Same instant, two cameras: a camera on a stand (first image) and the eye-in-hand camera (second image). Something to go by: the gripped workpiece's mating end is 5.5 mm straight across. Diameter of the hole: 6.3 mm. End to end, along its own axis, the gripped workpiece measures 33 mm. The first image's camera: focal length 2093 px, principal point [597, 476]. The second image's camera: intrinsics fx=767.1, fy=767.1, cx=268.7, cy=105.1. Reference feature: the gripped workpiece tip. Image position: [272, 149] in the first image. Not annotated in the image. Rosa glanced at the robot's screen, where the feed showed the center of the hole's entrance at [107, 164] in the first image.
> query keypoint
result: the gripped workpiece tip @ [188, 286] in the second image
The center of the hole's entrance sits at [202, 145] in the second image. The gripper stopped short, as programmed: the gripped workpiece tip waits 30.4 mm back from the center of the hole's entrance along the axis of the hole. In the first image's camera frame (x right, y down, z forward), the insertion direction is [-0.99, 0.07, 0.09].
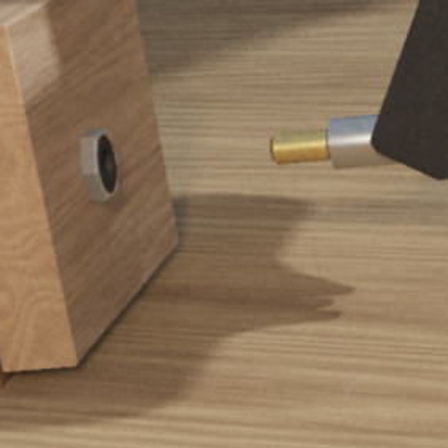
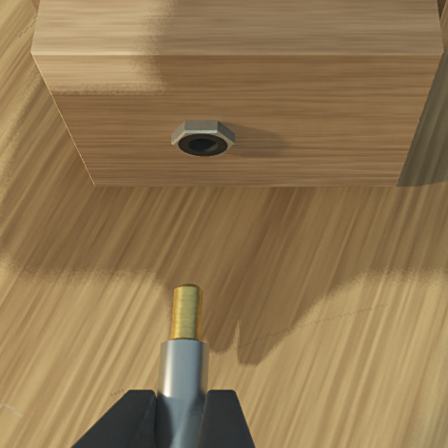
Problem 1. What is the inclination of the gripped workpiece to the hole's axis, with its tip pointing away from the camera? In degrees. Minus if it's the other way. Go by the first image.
0
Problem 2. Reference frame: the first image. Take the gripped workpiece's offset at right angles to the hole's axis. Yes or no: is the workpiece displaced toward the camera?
Yes
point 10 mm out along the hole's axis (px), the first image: [161, 159]
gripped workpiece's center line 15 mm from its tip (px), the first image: [355, 142]
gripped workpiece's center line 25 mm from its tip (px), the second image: [180, 427]
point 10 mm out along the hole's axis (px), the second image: [200, 188]
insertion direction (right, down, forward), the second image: [0.00, -0.86, 0.50]
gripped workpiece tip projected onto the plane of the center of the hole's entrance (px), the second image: [196, 144]
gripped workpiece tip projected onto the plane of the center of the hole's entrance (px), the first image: [104, 164]
